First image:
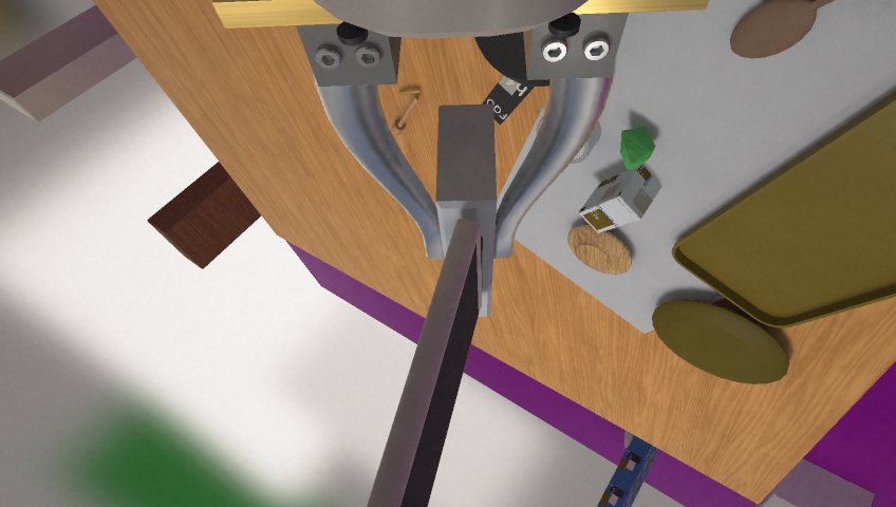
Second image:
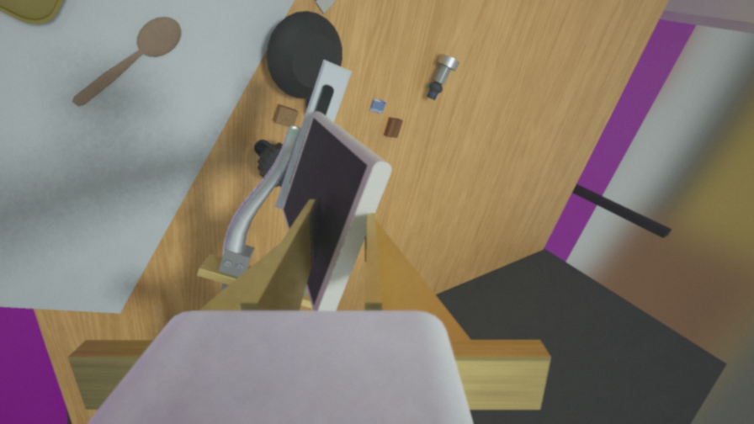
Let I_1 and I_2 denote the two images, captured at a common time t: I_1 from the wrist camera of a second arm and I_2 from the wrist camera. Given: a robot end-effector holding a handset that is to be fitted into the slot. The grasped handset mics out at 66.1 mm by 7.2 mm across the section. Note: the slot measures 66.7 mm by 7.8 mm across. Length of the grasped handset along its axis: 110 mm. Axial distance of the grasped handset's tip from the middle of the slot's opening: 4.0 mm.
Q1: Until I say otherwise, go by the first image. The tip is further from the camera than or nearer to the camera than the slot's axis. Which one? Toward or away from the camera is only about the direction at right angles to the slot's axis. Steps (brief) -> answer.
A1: Tip at (470, 268), slot at (471, 277)
Gap along the axis ≈ 4.0 mm
Pushed straight in, it lands at (470, 258)
Its miss has a component of 18.9 px nearer to the camera
Scale that way ≈ 1.19 px/mm
Offset = 18.9 / 1.19 = 15.9 mm
=> Nearer

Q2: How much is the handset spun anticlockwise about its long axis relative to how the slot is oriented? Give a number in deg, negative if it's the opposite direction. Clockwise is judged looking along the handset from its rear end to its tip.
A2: 1

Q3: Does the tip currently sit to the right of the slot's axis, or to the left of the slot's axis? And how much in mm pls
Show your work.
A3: Tip at (470, 268), slot at (471, 277)
Gap along the axis ≈ 4.0 mm
Pushed straight in, it lands at (470, 258)
Its miss has a component of 0.7 px to the left
Scale that way ≈ 2.79 px/mm
Offset = 0.7 / 2.79 = 0.3 mm
=> Left, 0.3 mm

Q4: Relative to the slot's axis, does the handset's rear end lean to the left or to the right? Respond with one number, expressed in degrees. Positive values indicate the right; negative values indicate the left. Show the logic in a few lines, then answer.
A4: Tip at (470, 268)
50 mm back along its center line: (428, 416)
If it were straight, that would be at (472, 422)
The difference has a component of 43.2 px to the left
At about 3.37 px/mm, that's 43.2 / 3.37 = 12.8 mm
Its rear end leans asin(12.8 / 50) = 15° that way, so its tip points to the right
=> -15

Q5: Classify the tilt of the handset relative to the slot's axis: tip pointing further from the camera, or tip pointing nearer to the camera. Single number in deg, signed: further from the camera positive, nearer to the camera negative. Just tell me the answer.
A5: 0

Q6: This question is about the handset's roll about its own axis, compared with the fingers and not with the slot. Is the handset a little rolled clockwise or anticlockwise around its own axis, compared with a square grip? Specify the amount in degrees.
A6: Clockwise, 22°

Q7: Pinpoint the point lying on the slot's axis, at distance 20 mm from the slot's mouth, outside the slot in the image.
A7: (472, 328)

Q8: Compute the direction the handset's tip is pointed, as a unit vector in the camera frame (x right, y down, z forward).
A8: [0.27, -0.86, 0.42]

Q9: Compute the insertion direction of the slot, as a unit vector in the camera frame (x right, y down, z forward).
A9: [0.02, -0.89, 0.45]

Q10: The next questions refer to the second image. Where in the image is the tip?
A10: (302, 164)

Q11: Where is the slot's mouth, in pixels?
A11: (311, 138)

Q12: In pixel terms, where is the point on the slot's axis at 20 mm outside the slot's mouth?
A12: (308, 143)

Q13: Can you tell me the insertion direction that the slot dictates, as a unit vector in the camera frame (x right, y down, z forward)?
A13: [-0.08, -0.31, 0.95]

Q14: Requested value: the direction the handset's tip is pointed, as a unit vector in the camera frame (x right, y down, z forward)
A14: [-0.32, -0.38, 0.87]

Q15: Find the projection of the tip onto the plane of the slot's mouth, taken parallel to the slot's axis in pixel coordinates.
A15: (302, 163)

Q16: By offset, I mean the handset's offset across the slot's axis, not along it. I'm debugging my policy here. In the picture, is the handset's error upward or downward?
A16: Downward

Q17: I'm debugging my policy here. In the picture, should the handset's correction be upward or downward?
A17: Upward

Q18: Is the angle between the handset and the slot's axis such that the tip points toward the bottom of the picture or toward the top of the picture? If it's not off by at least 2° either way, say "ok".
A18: Up
